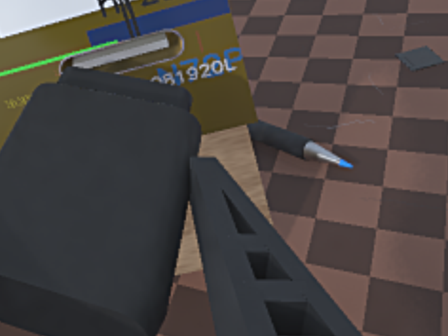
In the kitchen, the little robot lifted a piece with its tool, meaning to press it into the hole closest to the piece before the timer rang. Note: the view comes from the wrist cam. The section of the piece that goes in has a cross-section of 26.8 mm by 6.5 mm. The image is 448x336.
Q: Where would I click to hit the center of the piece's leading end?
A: x=125, y=87

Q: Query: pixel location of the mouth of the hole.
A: x=120, y=57

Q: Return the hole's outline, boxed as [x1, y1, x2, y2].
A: [60, 30, 182, 82]

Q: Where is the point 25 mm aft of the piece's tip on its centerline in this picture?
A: x=91, y=178

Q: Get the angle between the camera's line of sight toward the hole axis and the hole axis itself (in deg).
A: 32

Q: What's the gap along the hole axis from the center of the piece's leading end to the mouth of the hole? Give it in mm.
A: 12 mm

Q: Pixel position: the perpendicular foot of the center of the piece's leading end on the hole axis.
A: x=125, y=87

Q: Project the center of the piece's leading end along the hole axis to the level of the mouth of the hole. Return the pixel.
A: x=120, y=57

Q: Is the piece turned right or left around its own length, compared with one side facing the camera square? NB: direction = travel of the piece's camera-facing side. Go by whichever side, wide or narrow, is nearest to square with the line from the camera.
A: left

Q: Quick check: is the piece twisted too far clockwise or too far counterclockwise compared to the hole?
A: clockwise

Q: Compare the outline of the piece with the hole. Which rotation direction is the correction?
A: Counterclockwise

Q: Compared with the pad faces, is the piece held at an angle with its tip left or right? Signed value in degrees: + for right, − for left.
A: 17

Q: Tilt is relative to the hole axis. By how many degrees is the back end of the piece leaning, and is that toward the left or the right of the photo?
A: 19°, toward the left.

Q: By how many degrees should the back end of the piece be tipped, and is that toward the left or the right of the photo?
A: 19°, toward the right.

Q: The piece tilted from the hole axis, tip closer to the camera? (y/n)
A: yes

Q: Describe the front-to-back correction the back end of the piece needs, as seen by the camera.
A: Leaning toward the camera
